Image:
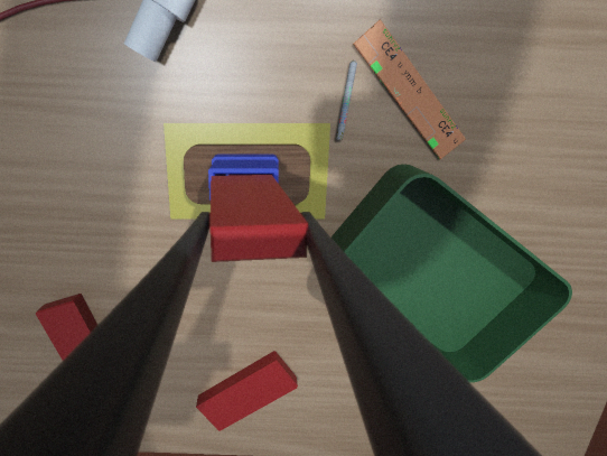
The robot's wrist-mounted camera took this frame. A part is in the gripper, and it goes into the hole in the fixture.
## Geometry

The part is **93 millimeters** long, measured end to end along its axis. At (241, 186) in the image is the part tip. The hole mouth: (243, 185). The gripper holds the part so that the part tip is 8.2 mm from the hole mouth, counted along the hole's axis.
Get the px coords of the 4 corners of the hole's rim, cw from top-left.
(214, 174), (272, 174), (272, 196), (214, 196)

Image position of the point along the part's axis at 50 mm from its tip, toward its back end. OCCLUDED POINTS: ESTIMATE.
(249, 210)

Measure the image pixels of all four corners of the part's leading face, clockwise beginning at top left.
(212, 177), (269, 176), (269, 194), (213, 196)

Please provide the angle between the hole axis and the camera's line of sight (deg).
13.4 degrees

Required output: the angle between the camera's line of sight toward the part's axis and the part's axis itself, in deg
14.2 degrees

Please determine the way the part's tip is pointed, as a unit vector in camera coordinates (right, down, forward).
[-0.11, -0.30, 0.95]

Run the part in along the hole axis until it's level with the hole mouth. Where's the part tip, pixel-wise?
(242, 183)

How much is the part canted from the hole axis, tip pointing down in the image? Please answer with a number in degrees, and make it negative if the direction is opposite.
-0.2

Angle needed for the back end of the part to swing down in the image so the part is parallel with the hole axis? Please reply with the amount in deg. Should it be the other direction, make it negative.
-0.2

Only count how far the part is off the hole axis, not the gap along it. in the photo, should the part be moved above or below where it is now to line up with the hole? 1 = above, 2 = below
2

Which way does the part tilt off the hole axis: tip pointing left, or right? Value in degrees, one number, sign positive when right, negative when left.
-6.4

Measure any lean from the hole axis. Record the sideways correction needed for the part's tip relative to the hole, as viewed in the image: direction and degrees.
Right, 6.4°
